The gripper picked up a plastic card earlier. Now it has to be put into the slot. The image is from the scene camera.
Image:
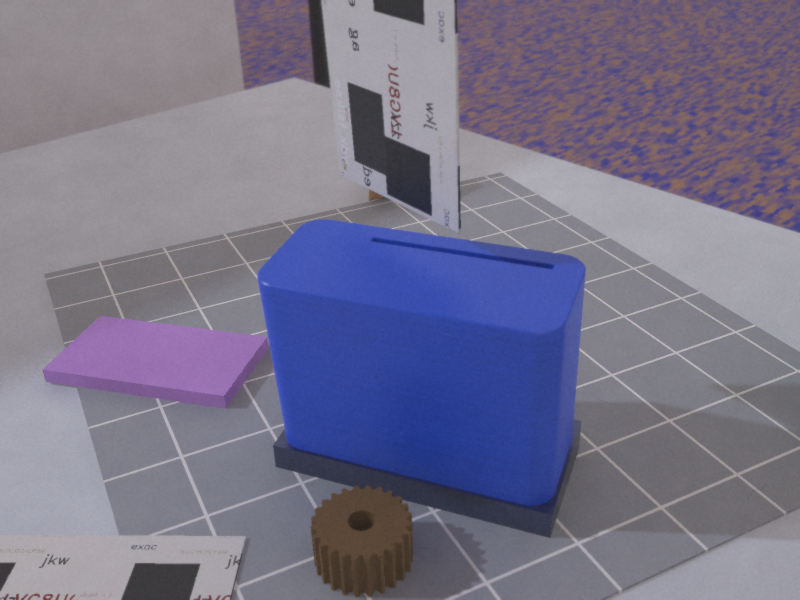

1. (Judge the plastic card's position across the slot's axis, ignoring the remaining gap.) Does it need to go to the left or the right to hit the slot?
right
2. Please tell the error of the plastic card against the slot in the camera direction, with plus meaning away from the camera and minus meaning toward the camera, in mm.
+13 mm
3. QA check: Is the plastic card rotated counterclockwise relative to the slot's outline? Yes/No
No
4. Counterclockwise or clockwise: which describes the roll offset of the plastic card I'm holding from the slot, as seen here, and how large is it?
Clockwise, 28°.
